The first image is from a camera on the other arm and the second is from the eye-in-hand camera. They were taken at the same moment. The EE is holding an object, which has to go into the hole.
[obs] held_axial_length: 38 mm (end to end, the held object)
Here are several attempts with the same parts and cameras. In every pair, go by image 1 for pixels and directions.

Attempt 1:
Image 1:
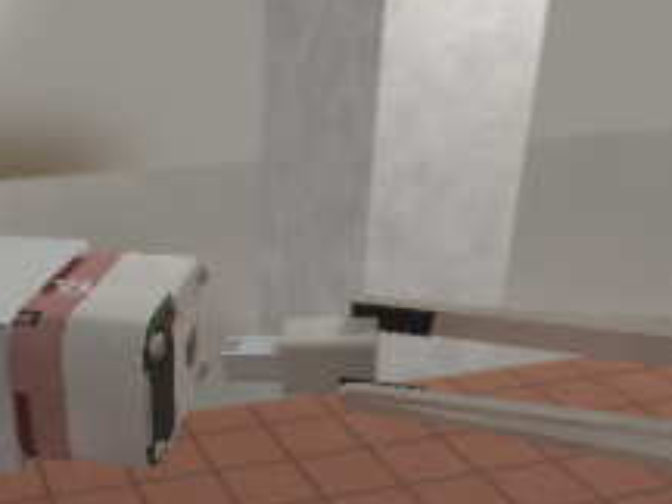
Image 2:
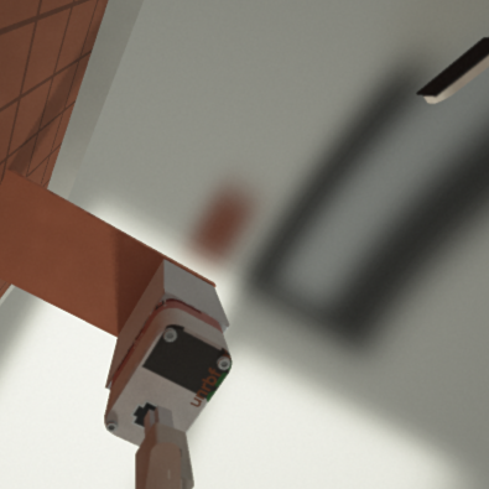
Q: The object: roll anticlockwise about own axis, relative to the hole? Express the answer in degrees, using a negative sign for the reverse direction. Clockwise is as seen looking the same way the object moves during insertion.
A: 3
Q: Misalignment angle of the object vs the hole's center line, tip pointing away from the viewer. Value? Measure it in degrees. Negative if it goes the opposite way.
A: 2
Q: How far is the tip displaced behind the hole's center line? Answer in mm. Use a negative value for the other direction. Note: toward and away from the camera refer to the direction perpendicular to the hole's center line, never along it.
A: -8
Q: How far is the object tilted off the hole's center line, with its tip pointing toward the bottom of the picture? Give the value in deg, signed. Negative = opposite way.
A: 4
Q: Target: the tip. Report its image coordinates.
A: (225, 357)
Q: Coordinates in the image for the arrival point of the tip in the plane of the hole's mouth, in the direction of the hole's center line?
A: (184, 354)

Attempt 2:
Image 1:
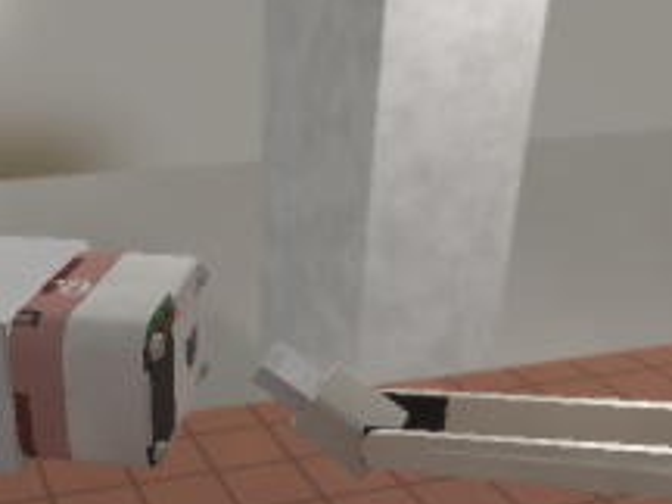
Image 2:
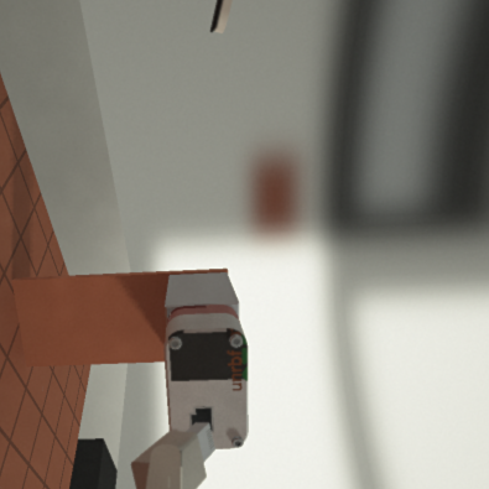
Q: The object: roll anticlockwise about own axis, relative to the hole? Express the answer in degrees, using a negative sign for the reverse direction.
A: 14
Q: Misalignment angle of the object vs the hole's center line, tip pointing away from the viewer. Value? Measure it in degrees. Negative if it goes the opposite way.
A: -6
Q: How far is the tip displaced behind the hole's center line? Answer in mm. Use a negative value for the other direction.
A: -6
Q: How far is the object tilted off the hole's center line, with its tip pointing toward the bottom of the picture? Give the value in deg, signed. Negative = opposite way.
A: -31
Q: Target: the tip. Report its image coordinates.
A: (264, 360)
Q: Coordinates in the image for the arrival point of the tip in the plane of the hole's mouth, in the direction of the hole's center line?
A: (186, 355)

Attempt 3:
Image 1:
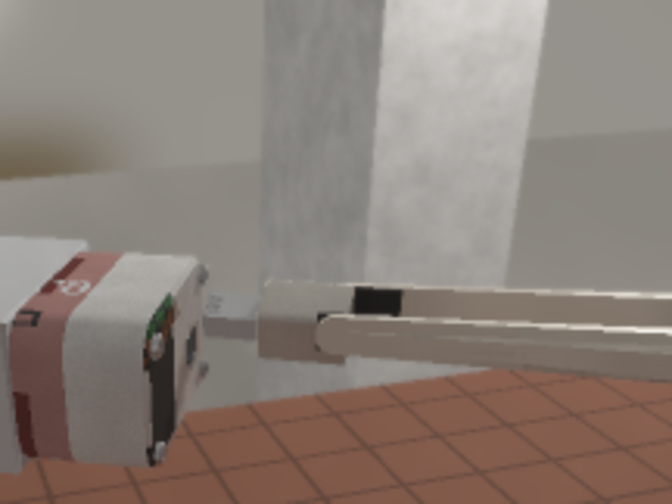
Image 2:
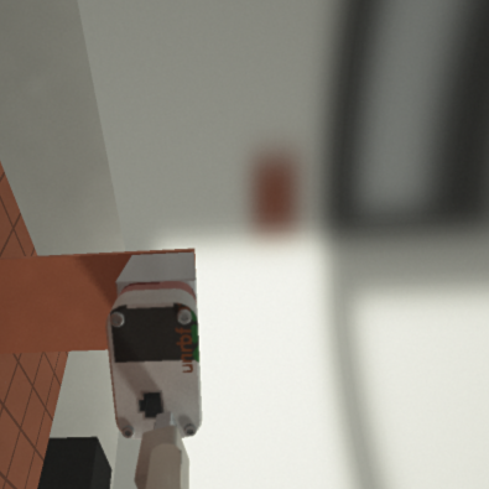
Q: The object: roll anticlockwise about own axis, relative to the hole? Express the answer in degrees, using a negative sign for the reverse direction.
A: 15
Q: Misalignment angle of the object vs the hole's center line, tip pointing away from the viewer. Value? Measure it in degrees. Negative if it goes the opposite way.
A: 1
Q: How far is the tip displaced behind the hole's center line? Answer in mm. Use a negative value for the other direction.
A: 4
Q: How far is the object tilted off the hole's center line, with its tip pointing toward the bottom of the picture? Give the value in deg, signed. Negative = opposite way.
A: -1
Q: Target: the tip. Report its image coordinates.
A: (207, 313)
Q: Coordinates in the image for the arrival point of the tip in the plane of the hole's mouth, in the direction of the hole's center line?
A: (196, 313)

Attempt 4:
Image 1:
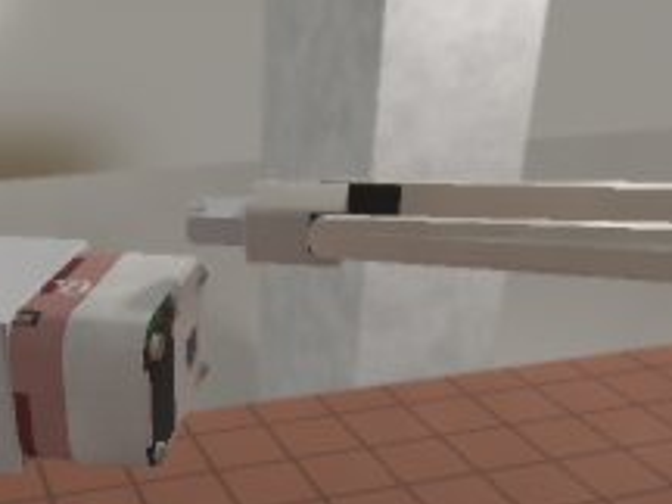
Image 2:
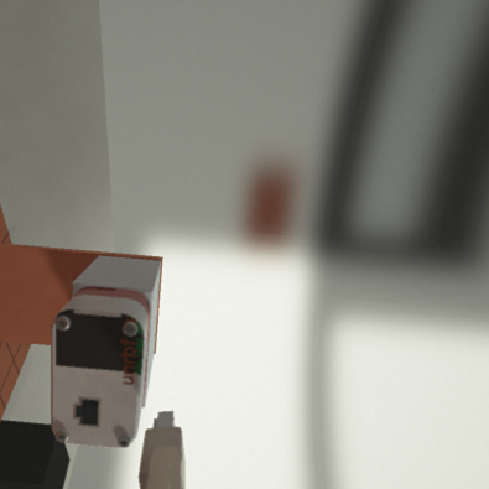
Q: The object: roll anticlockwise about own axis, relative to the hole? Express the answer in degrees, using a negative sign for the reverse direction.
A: 10
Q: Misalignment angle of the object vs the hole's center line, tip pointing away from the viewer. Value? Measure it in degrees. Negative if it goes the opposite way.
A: 0
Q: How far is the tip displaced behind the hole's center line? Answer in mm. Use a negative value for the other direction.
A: -9
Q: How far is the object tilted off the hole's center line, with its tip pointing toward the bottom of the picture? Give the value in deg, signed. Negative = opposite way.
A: 0
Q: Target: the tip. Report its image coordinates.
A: (191, 218)
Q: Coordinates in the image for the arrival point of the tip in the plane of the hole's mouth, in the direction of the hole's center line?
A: (190, 218)
